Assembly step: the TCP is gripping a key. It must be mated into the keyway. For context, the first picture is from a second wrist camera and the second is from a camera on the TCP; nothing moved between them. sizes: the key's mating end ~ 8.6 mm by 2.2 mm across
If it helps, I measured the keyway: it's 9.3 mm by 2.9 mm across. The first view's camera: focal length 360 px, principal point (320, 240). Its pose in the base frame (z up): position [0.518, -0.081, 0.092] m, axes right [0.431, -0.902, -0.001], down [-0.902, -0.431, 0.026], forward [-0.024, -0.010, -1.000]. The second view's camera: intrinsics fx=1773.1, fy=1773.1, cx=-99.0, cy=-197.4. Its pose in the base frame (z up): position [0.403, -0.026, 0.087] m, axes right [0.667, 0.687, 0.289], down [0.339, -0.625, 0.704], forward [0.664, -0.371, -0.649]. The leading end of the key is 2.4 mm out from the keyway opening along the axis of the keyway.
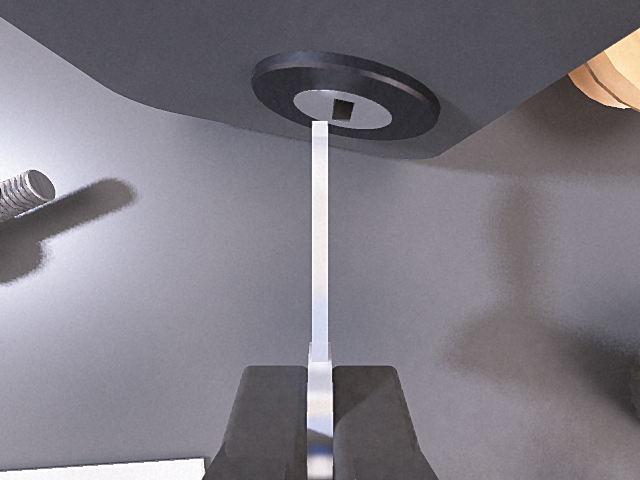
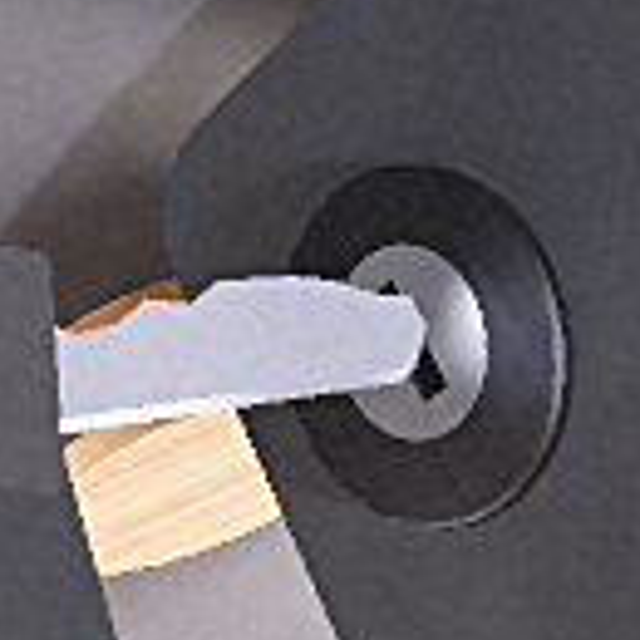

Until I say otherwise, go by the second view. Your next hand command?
Tilt the key's back end 7° up in the image and 10° towards the camera, pivoting on its tip. Move the key 2 mm down in the image and 2 mm away from the camera. Then guide it straight in.

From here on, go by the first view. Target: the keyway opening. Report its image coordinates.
(342, 111)

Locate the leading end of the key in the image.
(320, 123)

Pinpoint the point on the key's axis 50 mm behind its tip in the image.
(320, 460)

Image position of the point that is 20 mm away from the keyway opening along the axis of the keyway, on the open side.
(315, 245)

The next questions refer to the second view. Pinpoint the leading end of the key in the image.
(410, 318)

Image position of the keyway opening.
(407, 340)

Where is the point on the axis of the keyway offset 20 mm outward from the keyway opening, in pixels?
(224, 338)

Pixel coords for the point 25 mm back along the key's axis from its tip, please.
(137, 354)

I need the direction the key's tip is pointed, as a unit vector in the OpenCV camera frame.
[0.89, 0.03, 0.45]

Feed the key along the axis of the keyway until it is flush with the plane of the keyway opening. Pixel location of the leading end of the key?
(430, 319)

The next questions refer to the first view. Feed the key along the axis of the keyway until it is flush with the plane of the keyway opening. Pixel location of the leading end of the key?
(323, 108)

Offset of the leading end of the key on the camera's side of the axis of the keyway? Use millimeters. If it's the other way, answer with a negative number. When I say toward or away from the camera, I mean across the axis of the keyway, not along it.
0
